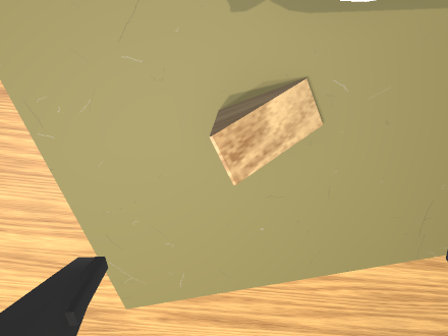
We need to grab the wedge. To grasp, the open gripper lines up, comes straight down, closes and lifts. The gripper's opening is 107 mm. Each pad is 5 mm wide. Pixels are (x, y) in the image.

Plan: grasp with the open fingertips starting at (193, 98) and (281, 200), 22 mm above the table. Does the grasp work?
Yes
